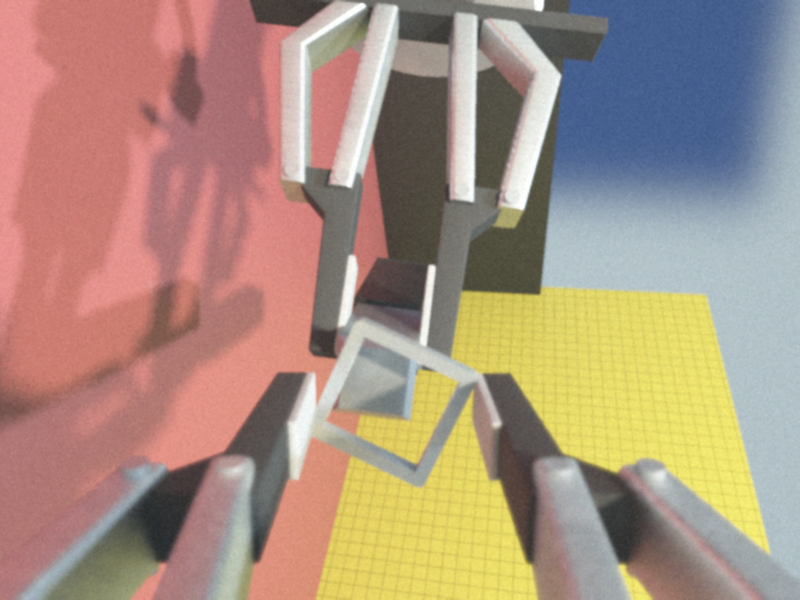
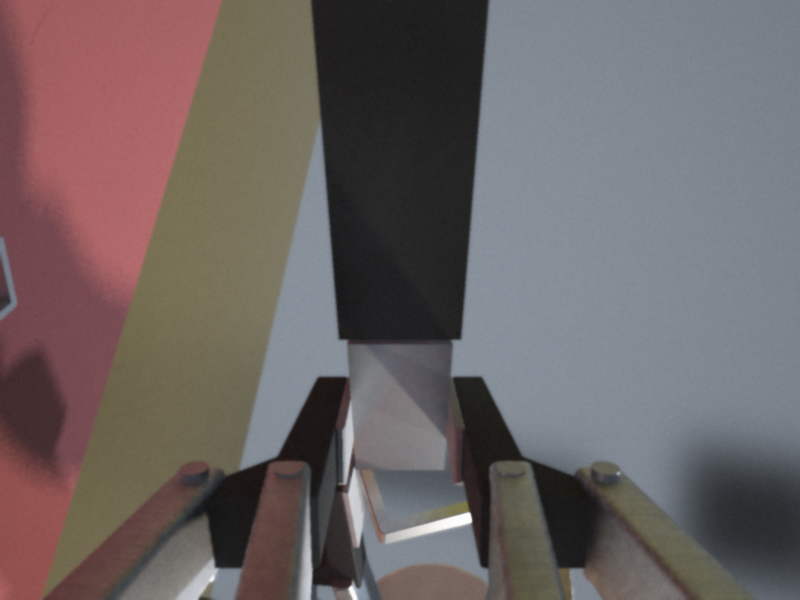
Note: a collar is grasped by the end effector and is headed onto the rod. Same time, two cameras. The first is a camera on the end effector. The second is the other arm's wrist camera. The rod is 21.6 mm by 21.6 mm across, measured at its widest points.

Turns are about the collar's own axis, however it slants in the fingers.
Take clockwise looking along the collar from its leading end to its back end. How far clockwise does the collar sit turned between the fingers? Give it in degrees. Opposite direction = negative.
-24

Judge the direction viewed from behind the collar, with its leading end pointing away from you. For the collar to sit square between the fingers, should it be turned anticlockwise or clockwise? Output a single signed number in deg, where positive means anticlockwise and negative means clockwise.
+24

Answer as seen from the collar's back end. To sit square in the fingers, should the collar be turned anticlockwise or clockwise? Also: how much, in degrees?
anticlockwise, 24 degrees

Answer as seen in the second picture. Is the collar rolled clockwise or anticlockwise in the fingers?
anticlockwise

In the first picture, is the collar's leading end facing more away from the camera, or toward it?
away
